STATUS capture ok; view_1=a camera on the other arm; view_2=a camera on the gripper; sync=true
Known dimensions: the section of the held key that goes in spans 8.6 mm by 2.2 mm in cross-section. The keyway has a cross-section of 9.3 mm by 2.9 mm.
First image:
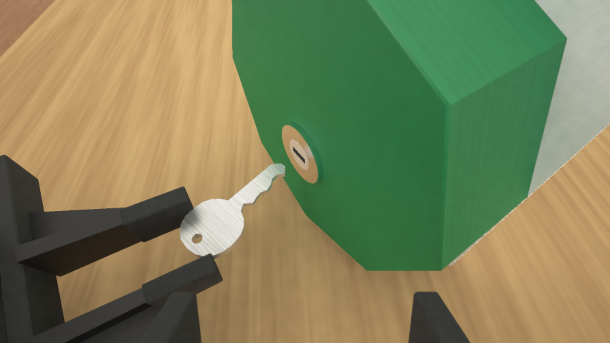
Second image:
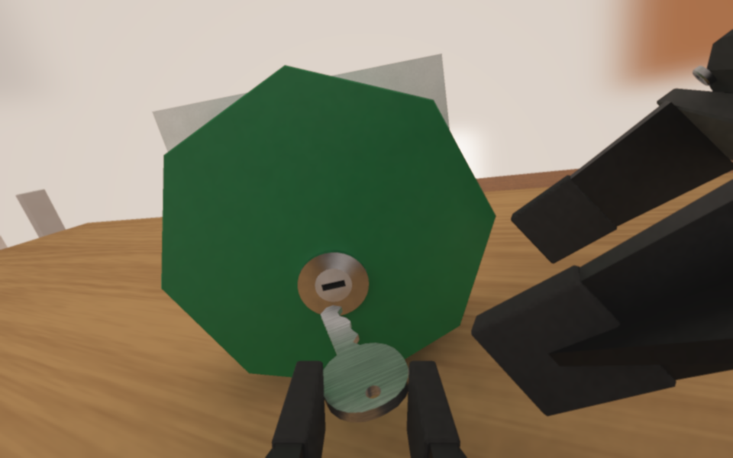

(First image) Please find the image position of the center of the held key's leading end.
[283, 166]

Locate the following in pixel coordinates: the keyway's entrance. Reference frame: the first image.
[298, 154]

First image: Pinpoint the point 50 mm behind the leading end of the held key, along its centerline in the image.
[191, 246]

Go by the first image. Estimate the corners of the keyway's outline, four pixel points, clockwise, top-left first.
[292, 146], [305, 159], [304, 163], [293, 150]

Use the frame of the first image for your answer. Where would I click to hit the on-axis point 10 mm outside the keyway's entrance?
[279, 165]

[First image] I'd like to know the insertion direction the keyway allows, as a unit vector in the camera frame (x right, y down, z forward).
[0.82, -0.45, 0.35]

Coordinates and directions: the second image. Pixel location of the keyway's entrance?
[333, 285]

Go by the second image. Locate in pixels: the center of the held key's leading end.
[330, 308]

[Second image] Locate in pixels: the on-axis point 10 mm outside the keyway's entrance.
[333, 298]

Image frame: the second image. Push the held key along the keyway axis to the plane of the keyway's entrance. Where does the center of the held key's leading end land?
[330, 299]

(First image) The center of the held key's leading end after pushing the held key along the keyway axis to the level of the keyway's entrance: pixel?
[295, 159]

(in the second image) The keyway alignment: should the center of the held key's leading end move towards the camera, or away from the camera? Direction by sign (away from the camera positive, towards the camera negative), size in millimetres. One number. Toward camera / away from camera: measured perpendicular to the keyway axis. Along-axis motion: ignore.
-6.4

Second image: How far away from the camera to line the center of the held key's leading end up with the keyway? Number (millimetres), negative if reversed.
-6.4

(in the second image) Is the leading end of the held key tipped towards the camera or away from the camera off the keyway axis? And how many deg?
Away, 3°

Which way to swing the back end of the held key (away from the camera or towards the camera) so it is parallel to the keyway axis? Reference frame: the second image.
Away

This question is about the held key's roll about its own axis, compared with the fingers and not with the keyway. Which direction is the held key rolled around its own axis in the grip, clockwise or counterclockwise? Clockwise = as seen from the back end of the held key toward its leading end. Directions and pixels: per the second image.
Counterclockwise
